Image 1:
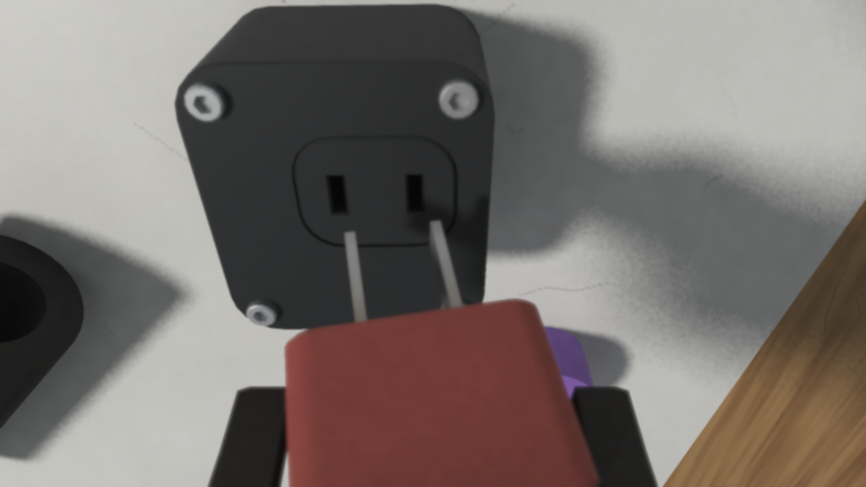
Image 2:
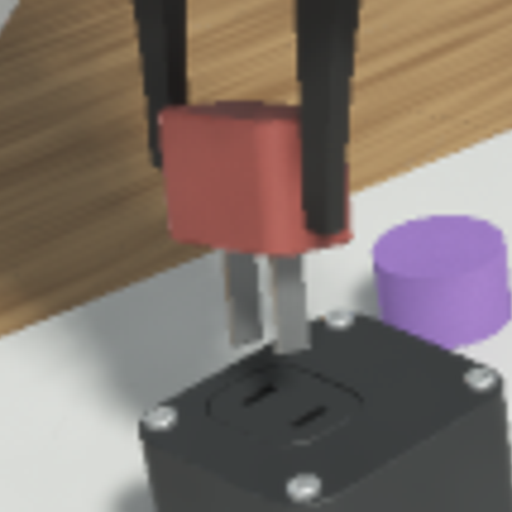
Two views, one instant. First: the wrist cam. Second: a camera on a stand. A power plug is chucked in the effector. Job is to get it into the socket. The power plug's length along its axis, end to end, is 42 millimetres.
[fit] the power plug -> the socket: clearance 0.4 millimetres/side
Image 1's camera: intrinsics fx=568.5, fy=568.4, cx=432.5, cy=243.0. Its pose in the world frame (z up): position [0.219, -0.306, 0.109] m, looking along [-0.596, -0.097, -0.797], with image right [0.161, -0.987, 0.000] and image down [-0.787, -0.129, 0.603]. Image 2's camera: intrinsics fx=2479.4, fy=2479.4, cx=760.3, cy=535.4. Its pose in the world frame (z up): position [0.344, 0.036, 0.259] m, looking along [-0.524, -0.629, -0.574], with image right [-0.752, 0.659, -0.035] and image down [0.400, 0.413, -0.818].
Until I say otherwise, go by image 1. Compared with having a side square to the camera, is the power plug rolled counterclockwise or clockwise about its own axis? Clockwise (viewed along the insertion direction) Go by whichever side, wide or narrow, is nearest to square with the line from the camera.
clockwise
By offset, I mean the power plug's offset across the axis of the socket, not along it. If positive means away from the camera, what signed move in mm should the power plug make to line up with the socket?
-1.0 mm
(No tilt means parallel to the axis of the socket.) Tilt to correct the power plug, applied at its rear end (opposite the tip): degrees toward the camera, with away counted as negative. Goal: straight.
13°
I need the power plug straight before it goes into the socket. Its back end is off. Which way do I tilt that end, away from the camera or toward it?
Toward the camera.
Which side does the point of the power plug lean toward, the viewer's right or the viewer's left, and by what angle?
The viewer's left, 13°
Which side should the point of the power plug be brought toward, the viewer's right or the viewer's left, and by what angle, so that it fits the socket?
The viewer's right, 13°
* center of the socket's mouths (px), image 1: (376, 195)
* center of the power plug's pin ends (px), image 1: (393, 238)
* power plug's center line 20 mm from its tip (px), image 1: (415, 355)
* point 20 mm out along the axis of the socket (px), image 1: (364, 274)
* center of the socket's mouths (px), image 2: (283, 404)
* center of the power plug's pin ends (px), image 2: (269, 348)
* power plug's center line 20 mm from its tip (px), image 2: (260, 235)
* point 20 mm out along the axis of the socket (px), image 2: (266, 306)
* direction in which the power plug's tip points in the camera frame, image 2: [0.02, 0.96, 0.29]
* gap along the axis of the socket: 9.7 mm
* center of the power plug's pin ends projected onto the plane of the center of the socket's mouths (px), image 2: (277, 395)
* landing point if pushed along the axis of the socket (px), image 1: (396, 203)
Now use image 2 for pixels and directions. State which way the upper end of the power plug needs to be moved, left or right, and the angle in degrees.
Left, 5 degrees
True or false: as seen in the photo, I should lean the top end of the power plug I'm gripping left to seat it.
True
